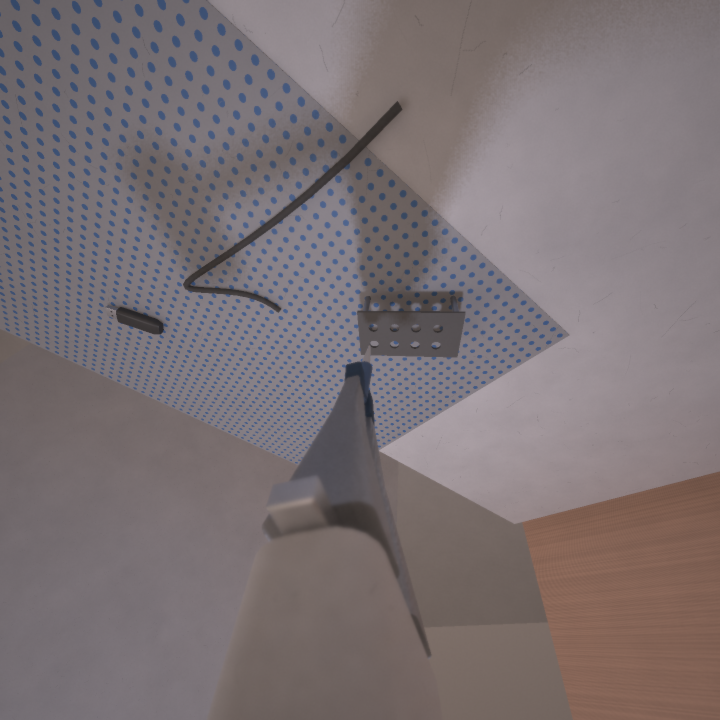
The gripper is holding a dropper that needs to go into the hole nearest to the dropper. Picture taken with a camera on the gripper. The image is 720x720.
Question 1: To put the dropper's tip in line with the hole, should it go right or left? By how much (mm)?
Right, 0.8 mm

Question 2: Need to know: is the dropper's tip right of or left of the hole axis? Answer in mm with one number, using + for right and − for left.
-0.8

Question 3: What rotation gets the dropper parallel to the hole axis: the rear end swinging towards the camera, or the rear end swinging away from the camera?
Away

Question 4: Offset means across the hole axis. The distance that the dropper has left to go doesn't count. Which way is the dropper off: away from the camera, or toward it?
toward

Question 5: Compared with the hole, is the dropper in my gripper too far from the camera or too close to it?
It's too close to the camera.
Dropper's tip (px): (369, 346)
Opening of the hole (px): (373, 327)
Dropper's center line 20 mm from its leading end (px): (366, 358)
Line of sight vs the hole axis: 36°
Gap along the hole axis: 30.9 mm
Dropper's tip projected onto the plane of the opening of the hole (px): (373, 322)
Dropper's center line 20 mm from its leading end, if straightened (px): (366, 364)
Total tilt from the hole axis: 13°
